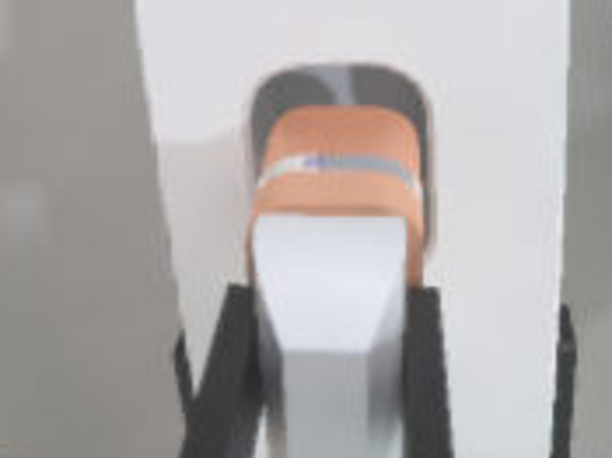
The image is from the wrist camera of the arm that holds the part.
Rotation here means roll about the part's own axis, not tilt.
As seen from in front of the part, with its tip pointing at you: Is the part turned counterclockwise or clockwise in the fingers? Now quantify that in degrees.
0°
